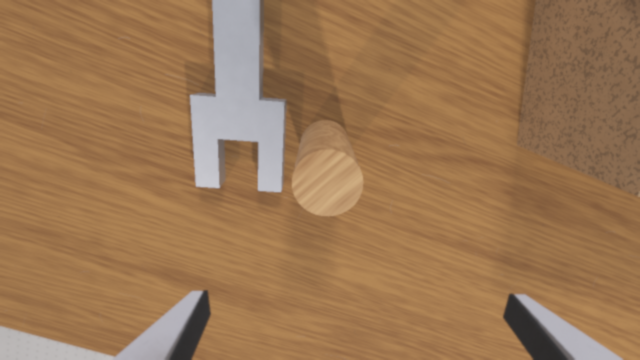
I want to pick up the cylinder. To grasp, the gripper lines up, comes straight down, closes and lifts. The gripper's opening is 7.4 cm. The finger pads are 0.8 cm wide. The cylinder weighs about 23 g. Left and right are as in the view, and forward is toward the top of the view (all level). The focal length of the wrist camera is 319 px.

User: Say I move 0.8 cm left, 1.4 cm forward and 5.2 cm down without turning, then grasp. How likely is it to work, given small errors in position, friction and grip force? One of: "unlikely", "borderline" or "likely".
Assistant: borderline

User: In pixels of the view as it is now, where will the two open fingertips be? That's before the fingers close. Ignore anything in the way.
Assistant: (226, 177) and (417, 180)
